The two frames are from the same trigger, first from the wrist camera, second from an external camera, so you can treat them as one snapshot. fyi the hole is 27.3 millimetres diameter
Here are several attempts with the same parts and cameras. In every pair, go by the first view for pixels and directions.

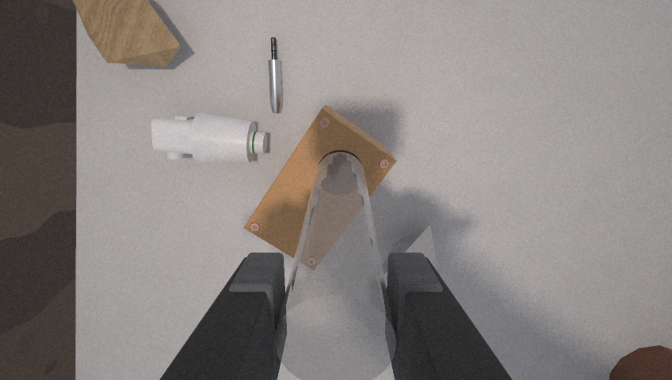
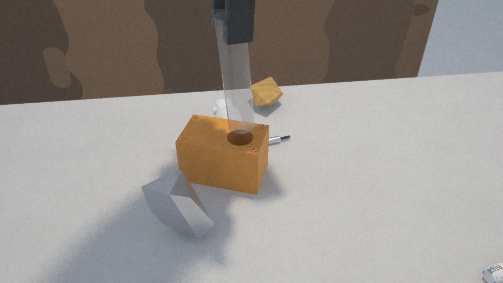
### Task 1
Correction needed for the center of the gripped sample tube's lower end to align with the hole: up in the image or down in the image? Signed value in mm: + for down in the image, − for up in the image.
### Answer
2.0
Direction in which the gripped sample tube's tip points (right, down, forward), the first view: [0.02, -0.36, 0.93]

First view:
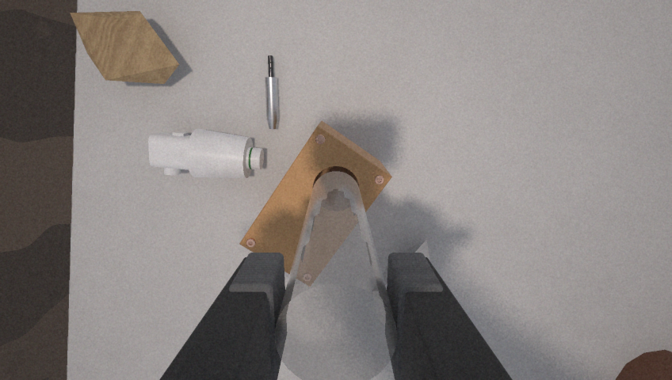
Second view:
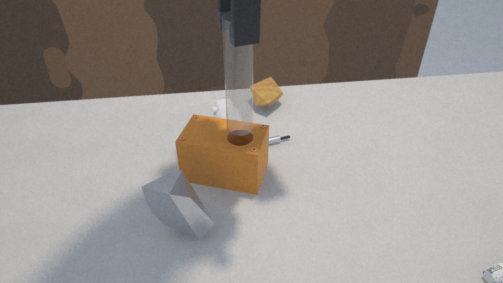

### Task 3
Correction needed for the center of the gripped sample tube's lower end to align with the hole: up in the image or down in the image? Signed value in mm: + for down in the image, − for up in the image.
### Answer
0.0
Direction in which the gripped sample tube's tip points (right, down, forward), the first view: [0.00, -0.25, 0.97]
